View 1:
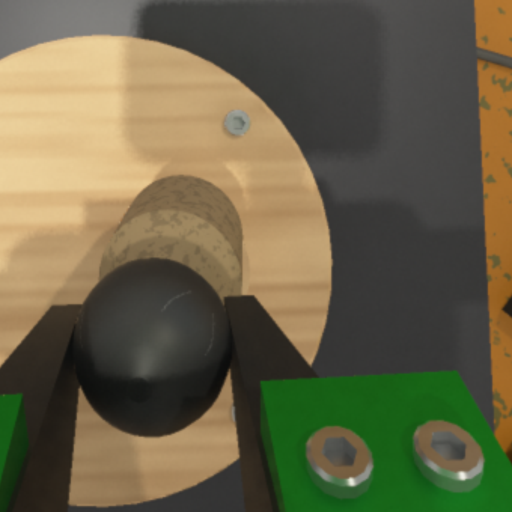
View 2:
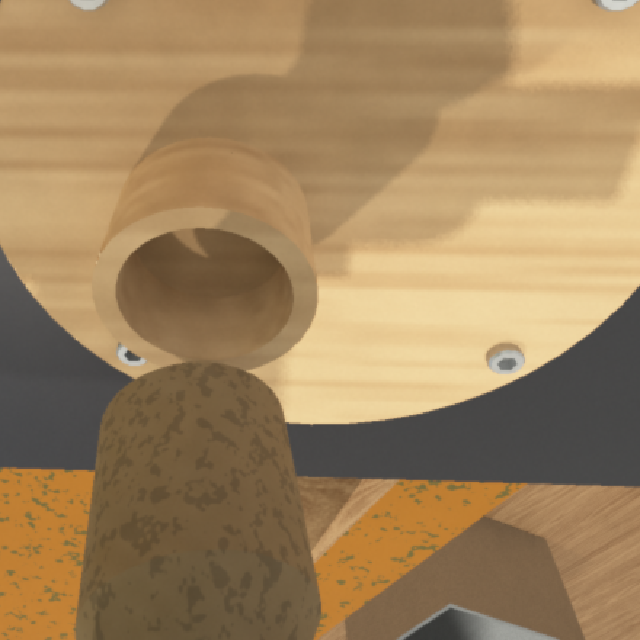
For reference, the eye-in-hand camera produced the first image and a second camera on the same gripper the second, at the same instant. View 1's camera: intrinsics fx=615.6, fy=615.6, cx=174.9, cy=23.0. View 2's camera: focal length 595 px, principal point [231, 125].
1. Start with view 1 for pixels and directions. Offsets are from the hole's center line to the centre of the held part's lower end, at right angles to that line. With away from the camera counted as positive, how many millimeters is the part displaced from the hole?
-10.7 mm
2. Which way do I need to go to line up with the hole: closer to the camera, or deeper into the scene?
Deeper into the scene.
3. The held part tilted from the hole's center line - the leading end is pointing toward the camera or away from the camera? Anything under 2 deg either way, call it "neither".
toward
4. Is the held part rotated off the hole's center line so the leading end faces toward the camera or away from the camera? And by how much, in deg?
4 deg toward
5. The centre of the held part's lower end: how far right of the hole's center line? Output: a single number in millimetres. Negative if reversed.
+1.4
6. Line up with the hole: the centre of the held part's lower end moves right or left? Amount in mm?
1.4 mm left
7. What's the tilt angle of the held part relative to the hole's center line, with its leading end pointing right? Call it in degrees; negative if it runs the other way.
+7
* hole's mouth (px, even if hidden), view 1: [178, 272]
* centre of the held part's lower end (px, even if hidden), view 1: [183, 233]
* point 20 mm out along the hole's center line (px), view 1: [180, 314]
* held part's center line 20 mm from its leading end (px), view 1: [170, 279]
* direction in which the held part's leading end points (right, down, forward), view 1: [0.11, -0.02, 0.99]
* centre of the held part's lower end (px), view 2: [193, 426]
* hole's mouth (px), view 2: [204, 298]
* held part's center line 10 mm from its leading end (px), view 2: [196, 509]
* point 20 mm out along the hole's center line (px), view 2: [188, 447]
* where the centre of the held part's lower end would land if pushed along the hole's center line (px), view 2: [200, 356]
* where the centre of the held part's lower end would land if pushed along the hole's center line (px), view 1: [181, 218]
